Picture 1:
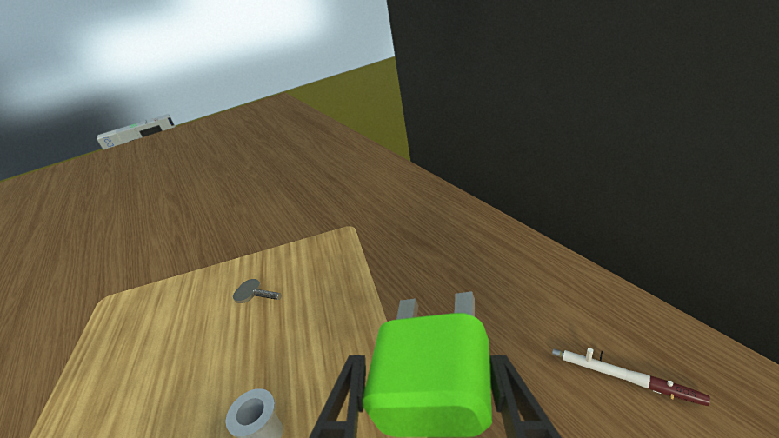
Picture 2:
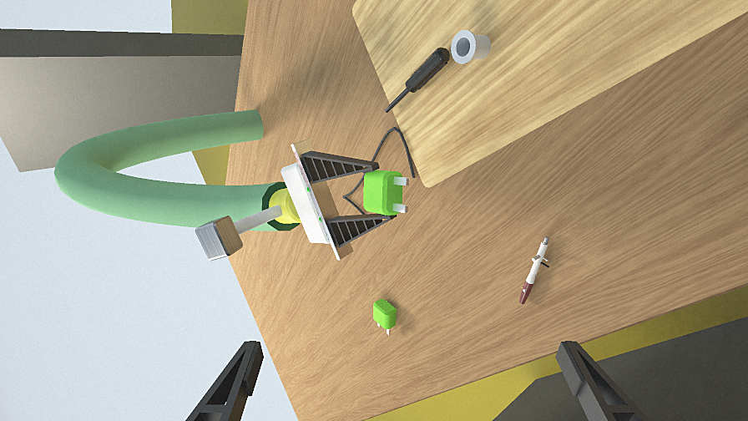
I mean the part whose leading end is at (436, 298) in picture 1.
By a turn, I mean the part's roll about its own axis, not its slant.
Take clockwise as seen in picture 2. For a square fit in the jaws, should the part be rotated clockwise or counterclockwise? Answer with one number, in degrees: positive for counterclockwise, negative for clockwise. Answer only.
20
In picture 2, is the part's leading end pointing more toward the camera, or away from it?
toward
